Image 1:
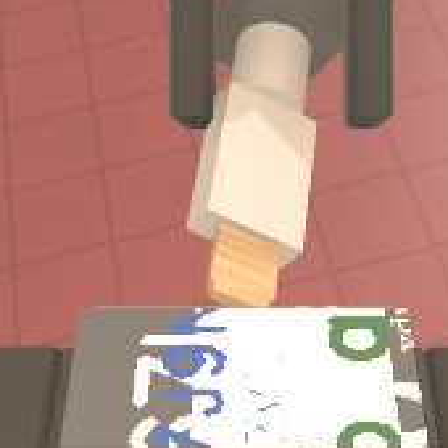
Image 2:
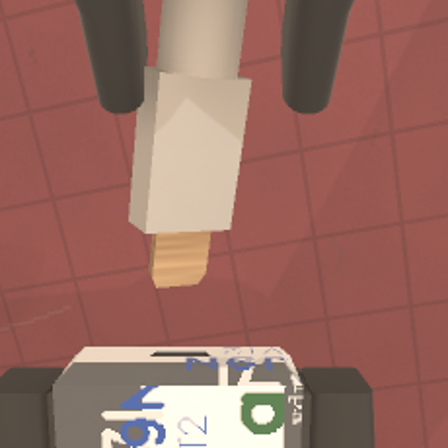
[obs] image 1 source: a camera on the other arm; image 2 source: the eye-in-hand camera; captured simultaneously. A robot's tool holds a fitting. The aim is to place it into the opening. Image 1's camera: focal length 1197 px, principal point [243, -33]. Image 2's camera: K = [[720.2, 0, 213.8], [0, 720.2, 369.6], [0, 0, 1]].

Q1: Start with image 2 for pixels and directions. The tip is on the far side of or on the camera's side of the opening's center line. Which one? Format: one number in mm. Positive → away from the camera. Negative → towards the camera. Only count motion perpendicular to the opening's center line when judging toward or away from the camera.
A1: 3

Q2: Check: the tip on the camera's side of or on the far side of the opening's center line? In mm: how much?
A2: 3 mm to the far side

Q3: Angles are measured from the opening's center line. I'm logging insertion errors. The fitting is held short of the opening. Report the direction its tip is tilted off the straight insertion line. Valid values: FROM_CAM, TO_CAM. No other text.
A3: FROM_CAM

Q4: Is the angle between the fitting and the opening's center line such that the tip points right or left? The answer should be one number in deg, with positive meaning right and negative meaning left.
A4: -7

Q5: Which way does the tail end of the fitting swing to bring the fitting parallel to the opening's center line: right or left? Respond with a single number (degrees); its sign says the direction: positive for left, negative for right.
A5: 7

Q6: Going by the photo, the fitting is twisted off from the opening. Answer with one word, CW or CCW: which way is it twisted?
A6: CCW

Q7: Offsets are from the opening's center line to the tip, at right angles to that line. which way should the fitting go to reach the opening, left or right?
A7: right

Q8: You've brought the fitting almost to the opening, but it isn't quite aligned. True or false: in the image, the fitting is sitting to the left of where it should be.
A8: True
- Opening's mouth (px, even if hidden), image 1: [243, 355]
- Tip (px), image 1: [234, 303]
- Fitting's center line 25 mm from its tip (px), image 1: [258, 147]
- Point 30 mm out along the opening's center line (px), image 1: [243, 183]
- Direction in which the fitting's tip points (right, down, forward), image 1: [-0.13, 0.69, -0.71]
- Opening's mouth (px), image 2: [180, 354]
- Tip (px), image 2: [173, 283]
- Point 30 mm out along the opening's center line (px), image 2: [178, 158]
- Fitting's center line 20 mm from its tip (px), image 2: [187, 156]
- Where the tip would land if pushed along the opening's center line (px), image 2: [174, 349]
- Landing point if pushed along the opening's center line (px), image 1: [234, 373]

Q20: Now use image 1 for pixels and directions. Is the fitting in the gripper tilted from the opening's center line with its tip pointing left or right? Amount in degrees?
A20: 7 degrees left

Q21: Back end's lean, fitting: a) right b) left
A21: a

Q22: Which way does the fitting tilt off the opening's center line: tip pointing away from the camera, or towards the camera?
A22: Away

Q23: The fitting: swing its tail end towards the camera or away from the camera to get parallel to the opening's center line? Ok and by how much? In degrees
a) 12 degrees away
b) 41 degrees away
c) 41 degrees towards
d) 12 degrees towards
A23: a
